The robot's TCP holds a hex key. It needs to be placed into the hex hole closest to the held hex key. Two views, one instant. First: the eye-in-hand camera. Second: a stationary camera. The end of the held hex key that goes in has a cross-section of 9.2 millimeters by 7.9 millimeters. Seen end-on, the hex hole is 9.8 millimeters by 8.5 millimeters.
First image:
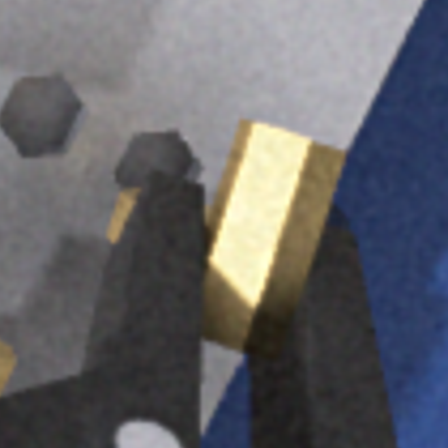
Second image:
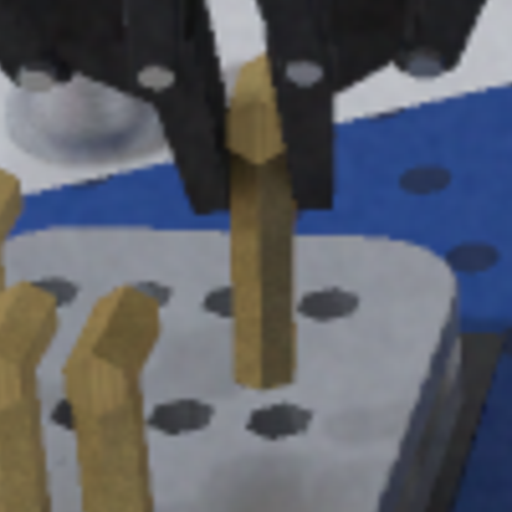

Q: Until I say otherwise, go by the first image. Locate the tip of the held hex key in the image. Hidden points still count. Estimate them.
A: (149, 224)

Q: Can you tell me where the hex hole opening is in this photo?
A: (158, 171)

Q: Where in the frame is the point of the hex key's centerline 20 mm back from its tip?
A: (194, 254)

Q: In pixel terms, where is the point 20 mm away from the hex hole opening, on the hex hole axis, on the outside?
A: (186, 209)

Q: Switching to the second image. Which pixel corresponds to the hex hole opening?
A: (279, 421)

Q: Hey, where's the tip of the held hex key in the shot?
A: (265, 378)

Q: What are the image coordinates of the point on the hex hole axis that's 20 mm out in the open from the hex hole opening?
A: (268, 290)

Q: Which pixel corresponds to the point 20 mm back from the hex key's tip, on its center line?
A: (262, 239)

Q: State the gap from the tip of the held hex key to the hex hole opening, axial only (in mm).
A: 9.1

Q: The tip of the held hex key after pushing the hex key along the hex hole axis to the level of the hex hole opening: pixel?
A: (270, 437)

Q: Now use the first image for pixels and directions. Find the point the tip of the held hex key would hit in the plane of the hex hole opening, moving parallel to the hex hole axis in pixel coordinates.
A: (138, 206)

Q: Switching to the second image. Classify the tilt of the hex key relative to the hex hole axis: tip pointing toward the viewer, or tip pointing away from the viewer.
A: toward

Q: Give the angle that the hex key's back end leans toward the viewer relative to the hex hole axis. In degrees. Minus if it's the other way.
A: -5

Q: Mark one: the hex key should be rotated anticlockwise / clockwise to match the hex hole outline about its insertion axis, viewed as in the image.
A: clockwise

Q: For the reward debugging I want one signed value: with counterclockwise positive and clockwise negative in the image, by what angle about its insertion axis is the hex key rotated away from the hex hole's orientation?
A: 8°

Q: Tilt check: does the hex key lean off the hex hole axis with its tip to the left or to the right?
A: left

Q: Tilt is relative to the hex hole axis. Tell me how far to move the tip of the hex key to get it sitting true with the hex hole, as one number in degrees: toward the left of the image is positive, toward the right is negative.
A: -4°

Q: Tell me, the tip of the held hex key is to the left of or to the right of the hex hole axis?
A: left

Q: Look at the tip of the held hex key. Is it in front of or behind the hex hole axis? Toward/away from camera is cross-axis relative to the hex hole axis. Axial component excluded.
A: in front

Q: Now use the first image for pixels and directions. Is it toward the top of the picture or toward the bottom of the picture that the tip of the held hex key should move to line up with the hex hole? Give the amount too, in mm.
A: 3.7 mm up

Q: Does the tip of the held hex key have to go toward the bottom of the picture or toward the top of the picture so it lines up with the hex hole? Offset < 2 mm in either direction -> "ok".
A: up
